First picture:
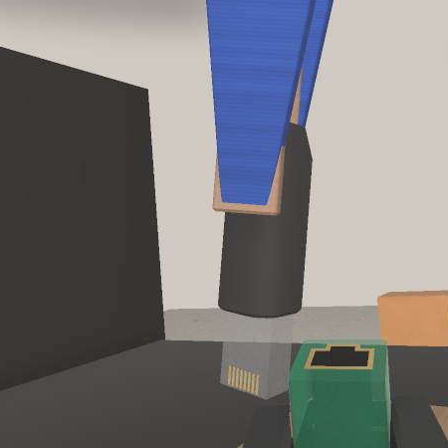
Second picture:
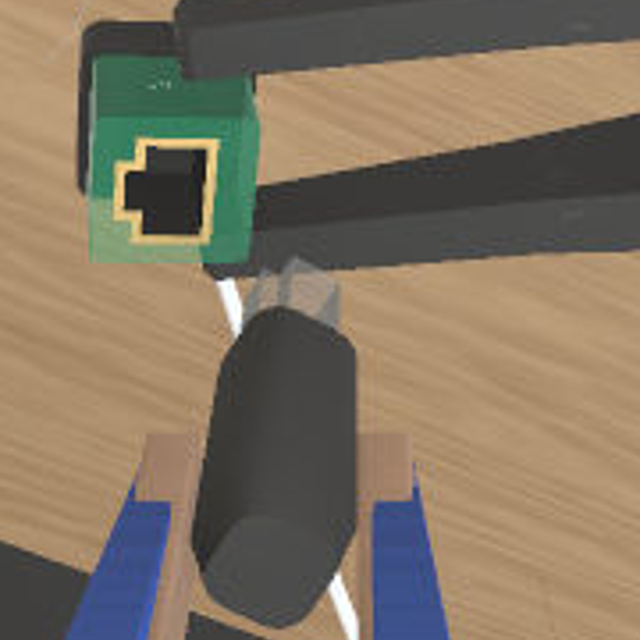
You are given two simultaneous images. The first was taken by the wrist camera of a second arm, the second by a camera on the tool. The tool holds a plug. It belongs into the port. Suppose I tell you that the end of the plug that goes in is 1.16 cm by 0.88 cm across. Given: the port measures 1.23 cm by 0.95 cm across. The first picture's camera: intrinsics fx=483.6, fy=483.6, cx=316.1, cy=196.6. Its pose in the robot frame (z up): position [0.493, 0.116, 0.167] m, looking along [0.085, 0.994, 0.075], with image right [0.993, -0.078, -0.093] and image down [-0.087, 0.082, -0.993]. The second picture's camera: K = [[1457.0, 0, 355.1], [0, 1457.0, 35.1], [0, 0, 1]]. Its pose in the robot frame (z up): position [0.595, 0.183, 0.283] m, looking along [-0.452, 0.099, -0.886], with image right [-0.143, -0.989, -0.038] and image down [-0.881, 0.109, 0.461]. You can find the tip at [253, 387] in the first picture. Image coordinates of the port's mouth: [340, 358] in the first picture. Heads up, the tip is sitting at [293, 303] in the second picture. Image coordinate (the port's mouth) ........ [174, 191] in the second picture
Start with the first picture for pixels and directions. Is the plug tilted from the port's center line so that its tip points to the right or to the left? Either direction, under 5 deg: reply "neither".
Left
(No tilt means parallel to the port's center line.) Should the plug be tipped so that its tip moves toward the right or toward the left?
Its tip should move toward the right.
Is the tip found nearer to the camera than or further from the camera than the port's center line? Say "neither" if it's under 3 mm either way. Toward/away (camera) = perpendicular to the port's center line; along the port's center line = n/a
Nearer
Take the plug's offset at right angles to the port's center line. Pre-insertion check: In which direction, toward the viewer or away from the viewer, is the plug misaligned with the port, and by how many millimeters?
Toward the viewer, 11.5 mm
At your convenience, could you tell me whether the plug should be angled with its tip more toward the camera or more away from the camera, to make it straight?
Away
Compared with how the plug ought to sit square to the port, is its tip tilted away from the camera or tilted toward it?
Toward it
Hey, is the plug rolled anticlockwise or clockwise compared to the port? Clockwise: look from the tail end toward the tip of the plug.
Clockwise
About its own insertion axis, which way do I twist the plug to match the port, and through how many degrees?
Counterclockwise, through 25 degrees.
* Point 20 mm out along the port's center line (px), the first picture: [333, 270]
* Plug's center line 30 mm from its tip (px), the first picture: [265, 231]
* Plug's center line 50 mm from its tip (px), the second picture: [270, 566]
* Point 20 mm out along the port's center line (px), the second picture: [185, 290]
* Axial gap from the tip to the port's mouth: 0.17 cm
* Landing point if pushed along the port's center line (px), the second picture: [291, 294]
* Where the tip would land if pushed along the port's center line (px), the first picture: [254, 395]
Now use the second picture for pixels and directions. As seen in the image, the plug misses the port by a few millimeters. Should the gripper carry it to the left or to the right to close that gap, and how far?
To the left, 11.8 mm
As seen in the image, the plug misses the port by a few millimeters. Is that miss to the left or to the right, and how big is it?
To the right, 11.8 mm
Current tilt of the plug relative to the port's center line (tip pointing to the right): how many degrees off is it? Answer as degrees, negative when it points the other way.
9
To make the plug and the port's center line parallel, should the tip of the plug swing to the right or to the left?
Left
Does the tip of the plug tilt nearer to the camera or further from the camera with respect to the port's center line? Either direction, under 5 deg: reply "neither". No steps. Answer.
Further
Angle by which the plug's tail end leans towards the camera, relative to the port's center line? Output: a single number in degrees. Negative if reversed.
9
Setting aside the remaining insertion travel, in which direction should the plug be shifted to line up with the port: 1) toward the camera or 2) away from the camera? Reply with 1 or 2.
1
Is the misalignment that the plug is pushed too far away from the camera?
Yes
